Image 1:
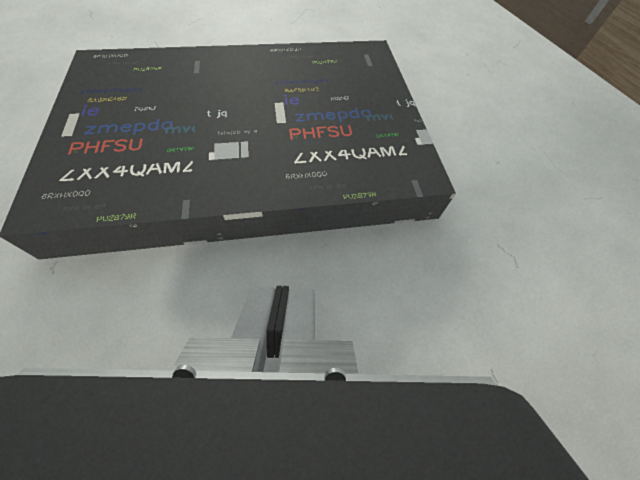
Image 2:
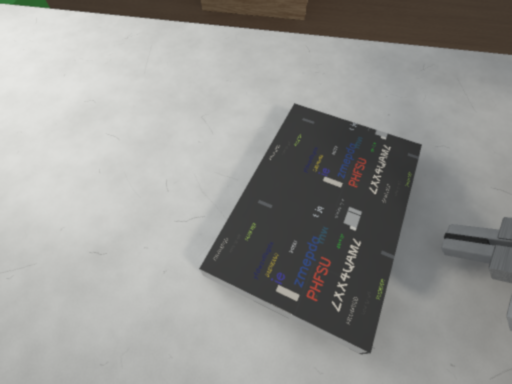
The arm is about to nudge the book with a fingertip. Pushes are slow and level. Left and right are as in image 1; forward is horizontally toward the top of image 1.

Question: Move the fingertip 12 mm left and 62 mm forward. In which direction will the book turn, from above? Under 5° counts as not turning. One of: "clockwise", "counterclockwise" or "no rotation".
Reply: no rotation

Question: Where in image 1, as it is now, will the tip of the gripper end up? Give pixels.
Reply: (267, 179)
